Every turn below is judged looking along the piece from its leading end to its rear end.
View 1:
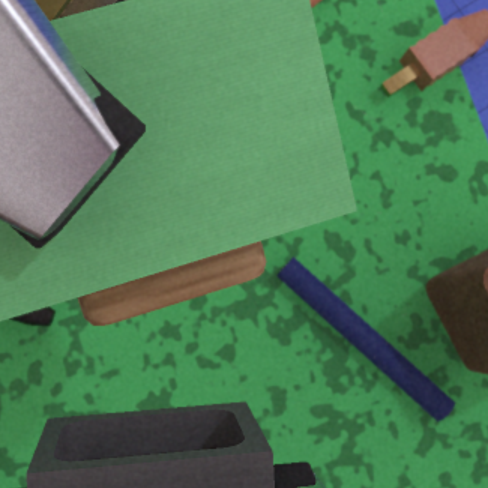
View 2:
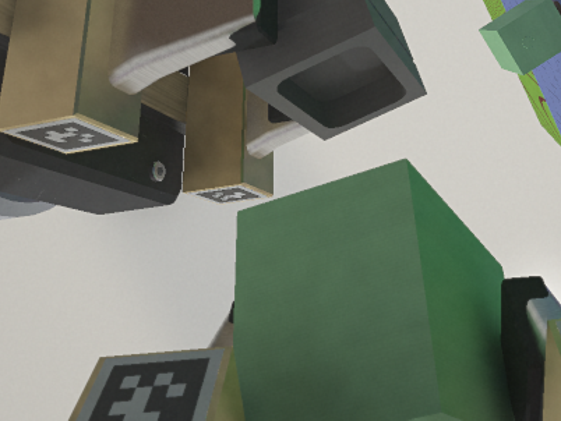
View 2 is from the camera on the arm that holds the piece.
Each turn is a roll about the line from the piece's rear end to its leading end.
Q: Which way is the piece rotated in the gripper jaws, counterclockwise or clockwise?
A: clockwise

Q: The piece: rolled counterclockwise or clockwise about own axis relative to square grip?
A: clockwise

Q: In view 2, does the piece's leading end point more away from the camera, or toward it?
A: away
